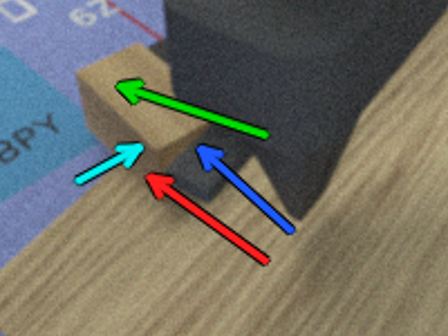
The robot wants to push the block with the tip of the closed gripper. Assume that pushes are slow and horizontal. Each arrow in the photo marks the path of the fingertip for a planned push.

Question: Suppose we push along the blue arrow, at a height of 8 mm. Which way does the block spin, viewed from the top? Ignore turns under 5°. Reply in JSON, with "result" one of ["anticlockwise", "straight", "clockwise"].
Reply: {"result": "anticlockwise"}
